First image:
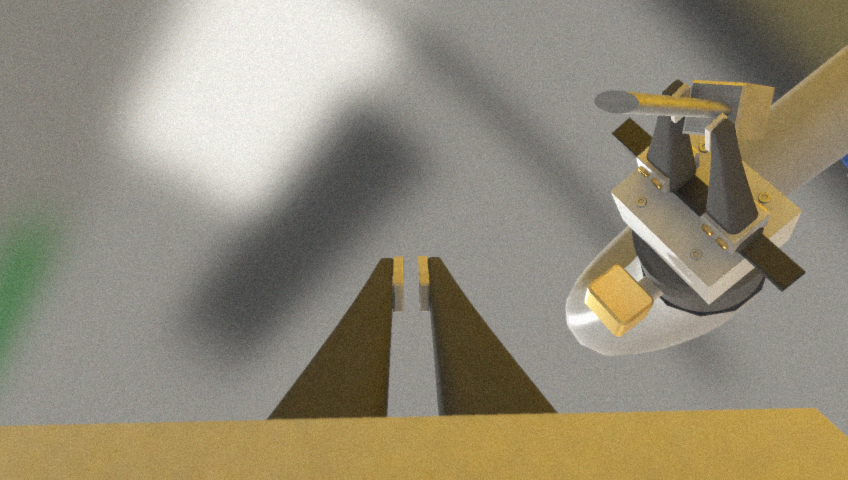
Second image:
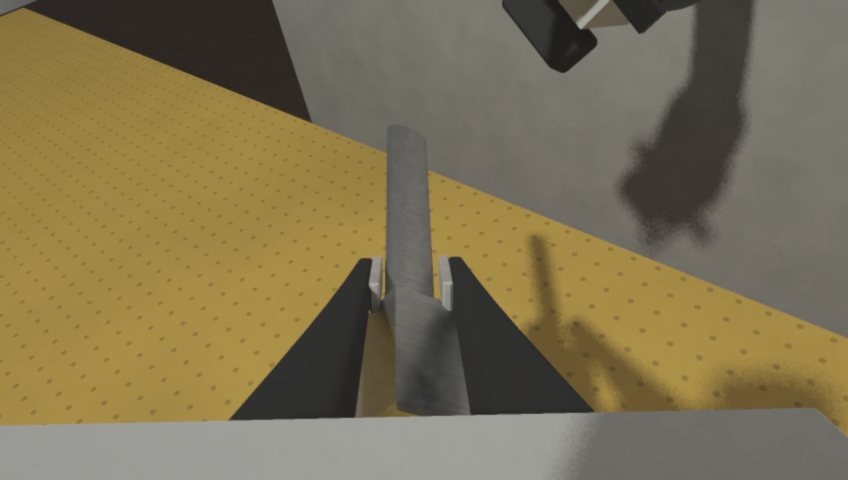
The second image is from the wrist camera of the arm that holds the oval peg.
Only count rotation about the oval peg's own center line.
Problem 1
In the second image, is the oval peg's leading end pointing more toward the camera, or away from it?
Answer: away
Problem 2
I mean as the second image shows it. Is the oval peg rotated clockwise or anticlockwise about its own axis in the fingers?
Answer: clockwise
